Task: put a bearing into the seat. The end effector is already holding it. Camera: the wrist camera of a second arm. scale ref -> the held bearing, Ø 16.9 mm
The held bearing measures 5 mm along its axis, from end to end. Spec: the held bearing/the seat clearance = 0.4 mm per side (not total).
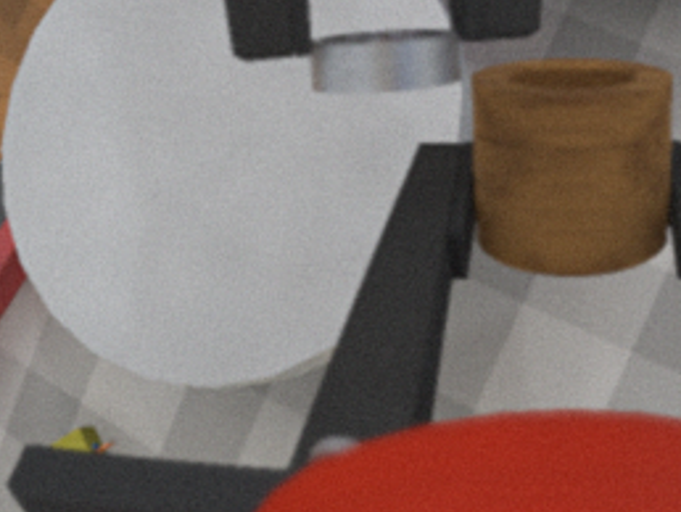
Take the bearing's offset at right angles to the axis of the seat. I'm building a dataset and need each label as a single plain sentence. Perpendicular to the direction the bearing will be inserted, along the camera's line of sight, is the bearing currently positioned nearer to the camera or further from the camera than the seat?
It is positioned nearer to the camera.
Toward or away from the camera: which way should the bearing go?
Away from the camera
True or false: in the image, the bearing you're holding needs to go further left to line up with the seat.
False
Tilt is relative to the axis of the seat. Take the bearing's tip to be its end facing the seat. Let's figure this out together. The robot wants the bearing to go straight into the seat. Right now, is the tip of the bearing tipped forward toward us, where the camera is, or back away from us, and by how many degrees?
Forward toward us, 4 degrees.
